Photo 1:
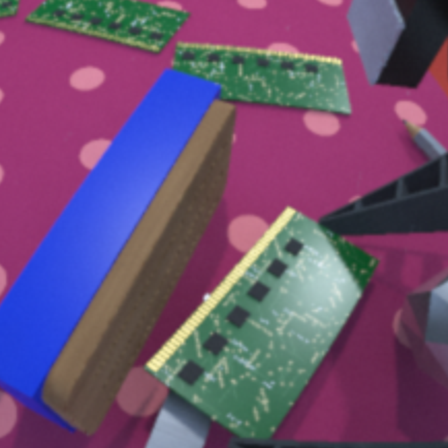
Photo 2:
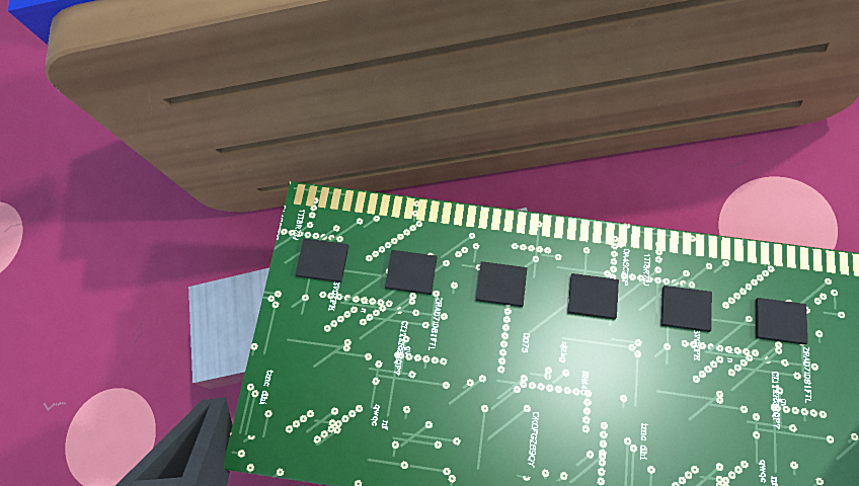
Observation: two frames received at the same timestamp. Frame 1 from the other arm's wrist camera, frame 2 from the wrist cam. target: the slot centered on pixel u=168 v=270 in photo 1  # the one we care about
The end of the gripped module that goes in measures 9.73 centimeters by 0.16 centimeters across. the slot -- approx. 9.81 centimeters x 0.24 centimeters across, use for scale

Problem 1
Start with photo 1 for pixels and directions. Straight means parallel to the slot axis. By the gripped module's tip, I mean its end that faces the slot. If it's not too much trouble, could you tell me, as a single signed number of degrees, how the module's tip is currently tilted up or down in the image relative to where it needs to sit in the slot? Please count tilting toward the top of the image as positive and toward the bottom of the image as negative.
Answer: +9°
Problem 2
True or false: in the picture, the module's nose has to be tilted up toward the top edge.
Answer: False
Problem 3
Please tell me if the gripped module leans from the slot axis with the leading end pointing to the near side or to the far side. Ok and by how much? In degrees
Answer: Far side, 8°
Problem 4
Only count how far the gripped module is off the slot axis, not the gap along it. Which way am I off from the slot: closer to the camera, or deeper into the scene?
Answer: Deeper into the scene.
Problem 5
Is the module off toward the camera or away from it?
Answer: away
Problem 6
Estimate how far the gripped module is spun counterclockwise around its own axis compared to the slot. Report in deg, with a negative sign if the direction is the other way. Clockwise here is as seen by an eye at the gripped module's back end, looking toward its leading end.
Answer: -12
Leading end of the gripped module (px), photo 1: (226,276)
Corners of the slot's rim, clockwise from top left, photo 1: (220,172), (220,176), (104,389), (103,387)
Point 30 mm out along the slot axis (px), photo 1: (247,304)
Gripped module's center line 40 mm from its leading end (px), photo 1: (318,335)
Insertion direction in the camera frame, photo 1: [-0.89, -0.38, 0.26]
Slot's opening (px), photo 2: (501,103)
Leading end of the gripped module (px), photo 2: (588,220)
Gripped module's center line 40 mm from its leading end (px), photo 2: (569,478)
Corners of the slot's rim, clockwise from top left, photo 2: (224,147), (816,44), (812,53), (231,153)
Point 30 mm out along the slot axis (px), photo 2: (522,281)
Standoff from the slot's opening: 18.5 mm
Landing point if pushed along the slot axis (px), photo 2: (573,119)
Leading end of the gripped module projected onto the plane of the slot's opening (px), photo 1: (181,257)
